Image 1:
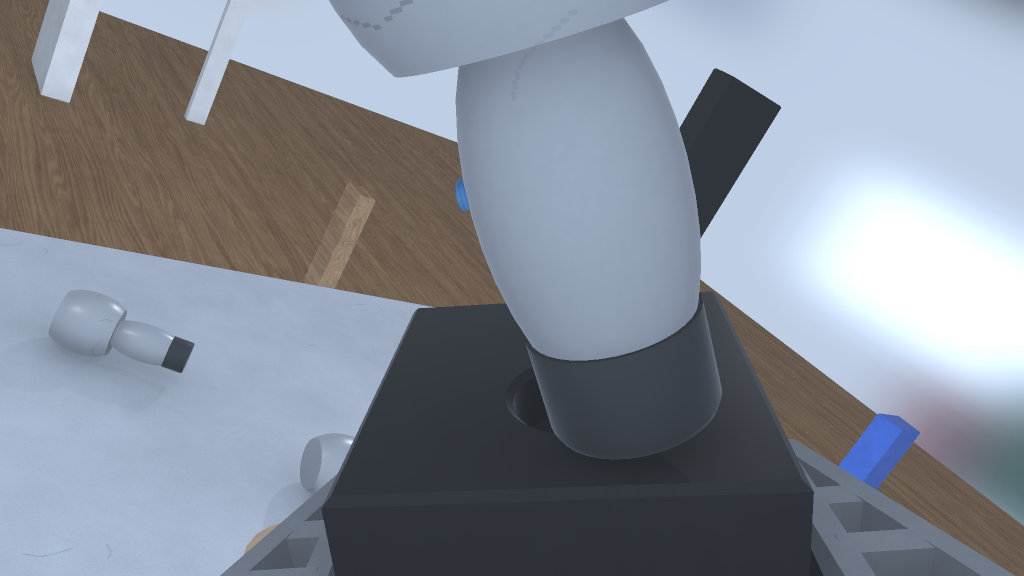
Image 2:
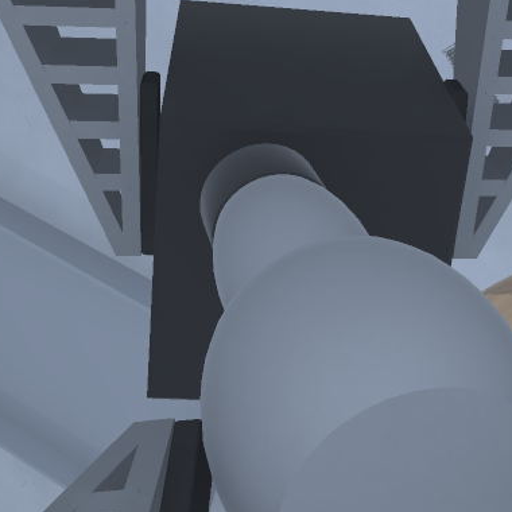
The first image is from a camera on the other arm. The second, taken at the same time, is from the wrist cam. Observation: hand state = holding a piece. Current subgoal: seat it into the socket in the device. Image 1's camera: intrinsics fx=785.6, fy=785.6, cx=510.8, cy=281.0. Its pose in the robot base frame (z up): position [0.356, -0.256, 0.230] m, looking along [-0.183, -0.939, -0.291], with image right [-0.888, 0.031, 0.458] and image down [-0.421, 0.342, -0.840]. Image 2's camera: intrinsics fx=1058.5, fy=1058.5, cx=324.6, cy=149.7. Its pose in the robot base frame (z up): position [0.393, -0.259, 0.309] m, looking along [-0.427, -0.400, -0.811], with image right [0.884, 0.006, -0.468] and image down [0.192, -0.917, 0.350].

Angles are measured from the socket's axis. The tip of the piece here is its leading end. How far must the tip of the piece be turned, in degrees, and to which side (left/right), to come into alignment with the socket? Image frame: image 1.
11 degrees, left

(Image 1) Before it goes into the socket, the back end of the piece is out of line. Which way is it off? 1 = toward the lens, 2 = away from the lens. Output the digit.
1

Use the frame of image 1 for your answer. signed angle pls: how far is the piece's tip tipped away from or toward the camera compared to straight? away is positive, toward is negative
+2°

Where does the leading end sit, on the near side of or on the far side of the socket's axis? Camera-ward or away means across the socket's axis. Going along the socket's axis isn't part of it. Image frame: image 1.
Near side

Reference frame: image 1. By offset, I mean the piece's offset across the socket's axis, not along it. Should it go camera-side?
No.

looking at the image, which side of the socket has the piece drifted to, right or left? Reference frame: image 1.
right

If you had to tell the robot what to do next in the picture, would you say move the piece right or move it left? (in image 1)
I'd say move it left.
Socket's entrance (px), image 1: x=591, y=390
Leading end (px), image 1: x=635, y=408
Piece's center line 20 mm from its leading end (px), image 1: x=582, y=205
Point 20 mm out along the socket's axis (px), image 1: x=579, y=201
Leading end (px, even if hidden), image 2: x=259, y=198
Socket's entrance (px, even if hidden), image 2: x=284, y=245
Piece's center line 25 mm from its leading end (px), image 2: x=308, y=293
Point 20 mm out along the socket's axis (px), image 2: x=291, y=327
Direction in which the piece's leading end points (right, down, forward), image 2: [-0.26, -0.37, 0.89]
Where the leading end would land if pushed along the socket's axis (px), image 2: x=259, y=190
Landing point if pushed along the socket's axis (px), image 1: x=636, y=430
